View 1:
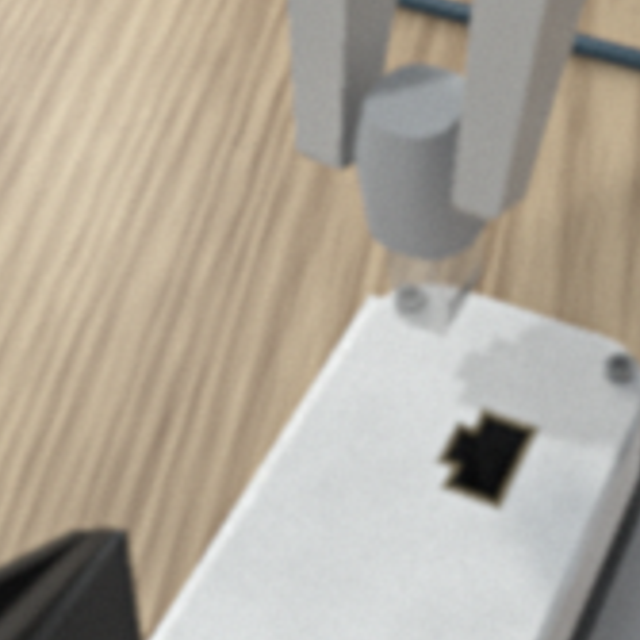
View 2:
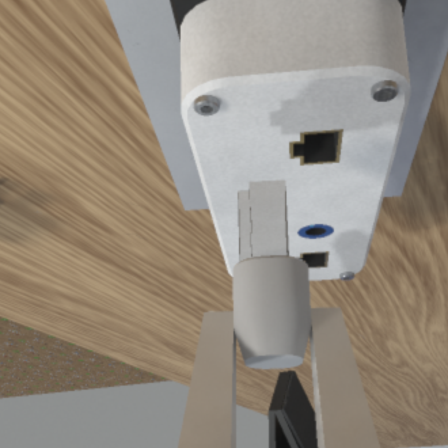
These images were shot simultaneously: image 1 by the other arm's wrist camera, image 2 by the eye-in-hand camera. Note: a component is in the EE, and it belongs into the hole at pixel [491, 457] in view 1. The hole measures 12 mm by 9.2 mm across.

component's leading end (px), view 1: [441, 296]
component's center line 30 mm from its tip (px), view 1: [419, 116]
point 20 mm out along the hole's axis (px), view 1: [484, 369]
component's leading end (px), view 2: [267, 194]
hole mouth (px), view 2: [320, 148]
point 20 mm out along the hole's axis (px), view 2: [326, 237]
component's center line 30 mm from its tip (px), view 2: [273, 349]
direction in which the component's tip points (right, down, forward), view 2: [-0.02, -0.96, 0.27]
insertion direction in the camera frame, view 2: [-0.03, -0.96, 0.26]
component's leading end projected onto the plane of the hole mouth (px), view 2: [264, 122]
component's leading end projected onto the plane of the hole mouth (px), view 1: [450, 366]

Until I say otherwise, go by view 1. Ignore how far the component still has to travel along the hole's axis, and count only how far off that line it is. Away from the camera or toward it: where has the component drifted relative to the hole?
Away from it

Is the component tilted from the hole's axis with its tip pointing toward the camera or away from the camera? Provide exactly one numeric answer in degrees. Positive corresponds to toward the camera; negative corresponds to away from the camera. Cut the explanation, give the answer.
1

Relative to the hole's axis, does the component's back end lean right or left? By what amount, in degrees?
0 degrees

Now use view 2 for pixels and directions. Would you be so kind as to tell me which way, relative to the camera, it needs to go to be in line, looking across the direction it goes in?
Away from the camera

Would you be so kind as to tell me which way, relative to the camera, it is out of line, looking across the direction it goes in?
Toward the camera
